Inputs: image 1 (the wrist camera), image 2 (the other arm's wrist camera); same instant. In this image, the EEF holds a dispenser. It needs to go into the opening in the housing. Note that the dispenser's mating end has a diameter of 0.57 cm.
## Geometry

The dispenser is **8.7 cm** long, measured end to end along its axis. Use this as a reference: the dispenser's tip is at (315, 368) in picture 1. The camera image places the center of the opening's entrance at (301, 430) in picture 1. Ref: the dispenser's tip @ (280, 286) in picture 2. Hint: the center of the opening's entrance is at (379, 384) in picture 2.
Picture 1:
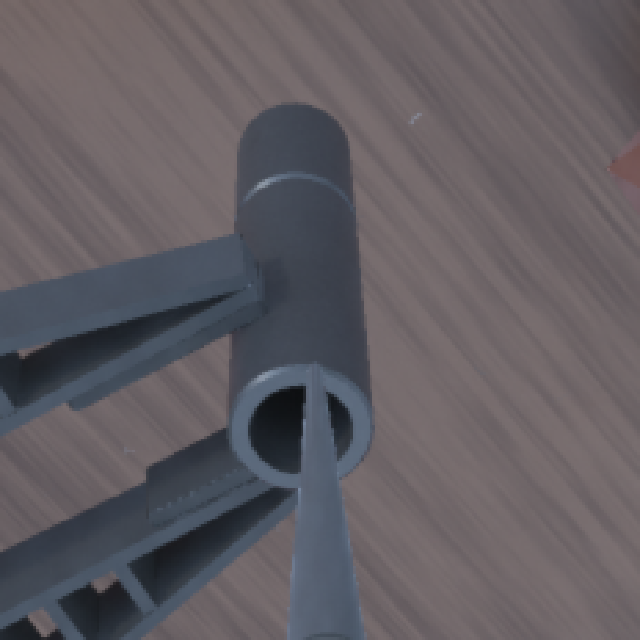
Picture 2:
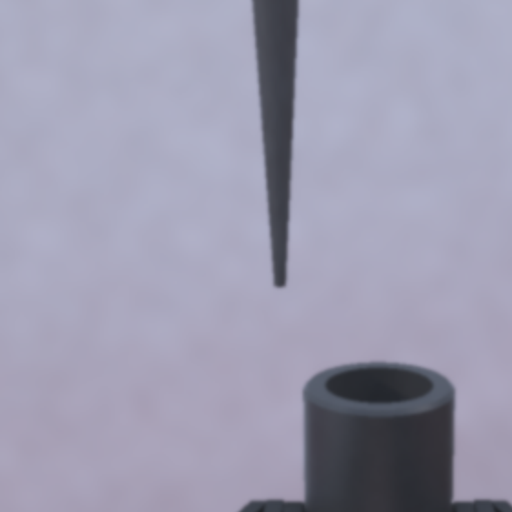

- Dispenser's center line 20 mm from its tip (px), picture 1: (320, 501)
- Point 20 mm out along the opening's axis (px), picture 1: (304, 559)
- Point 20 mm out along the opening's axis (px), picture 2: (380, 159)
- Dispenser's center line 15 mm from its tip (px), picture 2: (277, 121)
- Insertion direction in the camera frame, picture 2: [0.00, 0.97, 0.25]
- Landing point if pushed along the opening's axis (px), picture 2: (281, 363)
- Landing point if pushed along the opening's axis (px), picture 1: (313, 327)

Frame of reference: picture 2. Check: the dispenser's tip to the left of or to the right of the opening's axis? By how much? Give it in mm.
9 mm left

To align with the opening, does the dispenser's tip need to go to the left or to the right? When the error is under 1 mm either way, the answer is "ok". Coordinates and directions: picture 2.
Right

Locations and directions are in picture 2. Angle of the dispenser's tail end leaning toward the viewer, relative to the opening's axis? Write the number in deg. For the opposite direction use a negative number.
0

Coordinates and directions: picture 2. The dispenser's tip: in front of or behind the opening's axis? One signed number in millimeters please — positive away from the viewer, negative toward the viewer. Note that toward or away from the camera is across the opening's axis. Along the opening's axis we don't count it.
6

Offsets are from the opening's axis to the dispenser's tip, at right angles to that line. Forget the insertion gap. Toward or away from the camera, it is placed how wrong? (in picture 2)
Too far away from the camera
